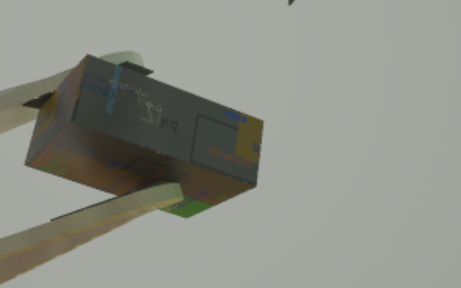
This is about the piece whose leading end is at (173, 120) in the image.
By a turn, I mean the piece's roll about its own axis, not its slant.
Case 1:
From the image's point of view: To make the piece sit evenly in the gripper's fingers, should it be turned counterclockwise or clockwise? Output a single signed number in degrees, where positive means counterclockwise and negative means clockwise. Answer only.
29

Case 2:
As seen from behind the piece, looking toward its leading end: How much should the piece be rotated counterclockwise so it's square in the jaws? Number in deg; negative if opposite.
-29

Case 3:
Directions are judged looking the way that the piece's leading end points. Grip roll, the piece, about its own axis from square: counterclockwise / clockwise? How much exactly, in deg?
29° counterclockwise

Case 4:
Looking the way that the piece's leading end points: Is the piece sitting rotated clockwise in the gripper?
no
